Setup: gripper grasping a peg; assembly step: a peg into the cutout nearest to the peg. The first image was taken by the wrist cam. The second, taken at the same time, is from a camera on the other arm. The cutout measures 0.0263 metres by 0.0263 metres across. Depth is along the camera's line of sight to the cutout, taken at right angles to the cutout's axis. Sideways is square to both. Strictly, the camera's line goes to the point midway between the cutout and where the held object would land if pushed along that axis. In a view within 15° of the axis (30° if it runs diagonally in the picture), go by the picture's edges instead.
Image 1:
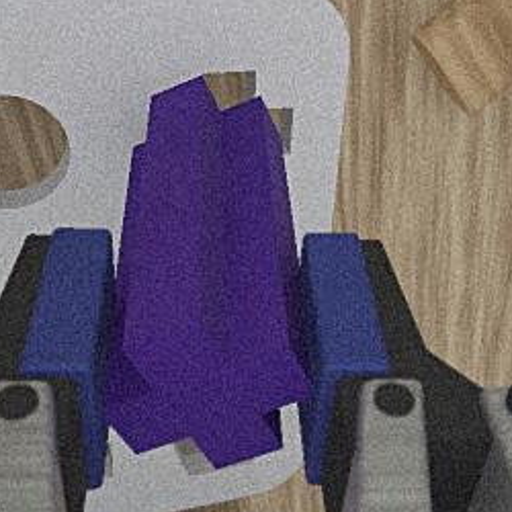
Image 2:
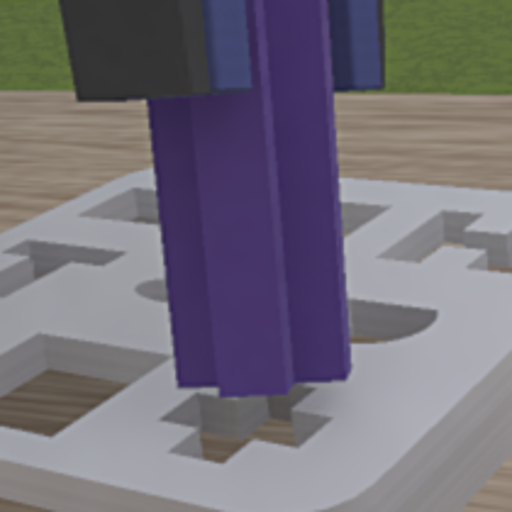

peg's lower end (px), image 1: x=207, y=142
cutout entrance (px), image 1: x=228, y=136
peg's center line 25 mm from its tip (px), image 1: x=207, y=222
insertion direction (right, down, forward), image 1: [-0.31, -0.53, 0.79]
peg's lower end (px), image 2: x=266, y=378
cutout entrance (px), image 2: x=244, y=419
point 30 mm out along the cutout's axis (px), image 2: x=215, y=233
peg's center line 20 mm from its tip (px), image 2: x=255, y=249
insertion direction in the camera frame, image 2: [0.08, 0.86, 0.51]
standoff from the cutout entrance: 4.7 mm
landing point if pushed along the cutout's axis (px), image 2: x=270, y=405
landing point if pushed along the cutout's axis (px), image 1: x=201, y=132
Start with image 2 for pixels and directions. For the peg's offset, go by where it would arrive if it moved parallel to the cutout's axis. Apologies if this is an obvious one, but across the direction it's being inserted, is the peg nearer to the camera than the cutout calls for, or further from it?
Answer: further
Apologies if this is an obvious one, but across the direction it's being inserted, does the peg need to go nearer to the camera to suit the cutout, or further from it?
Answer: nearer
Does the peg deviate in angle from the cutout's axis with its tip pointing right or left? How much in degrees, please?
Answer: left, 4°
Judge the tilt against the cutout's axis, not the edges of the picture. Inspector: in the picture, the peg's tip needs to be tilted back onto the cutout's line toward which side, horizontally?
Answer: Right
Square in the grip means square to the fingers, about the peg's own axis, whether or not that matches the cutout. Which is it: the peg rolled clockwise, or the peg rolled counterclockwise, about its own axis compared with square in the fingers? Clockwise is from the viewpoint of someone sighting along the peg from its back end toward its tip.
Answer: counterclockwise
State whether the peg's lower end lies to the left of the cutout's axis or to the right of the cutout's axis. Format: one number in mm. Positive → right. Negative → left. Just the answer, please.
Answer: 4.2
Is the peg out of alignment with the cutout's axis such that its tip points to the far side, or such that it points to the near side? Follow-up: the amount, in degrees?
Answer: near side, 14°
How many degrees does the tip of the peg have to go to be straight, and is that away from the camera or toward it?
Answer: 14°, away from the camera
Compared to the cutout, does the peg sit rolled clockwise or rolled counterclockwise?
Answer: counterclockwise
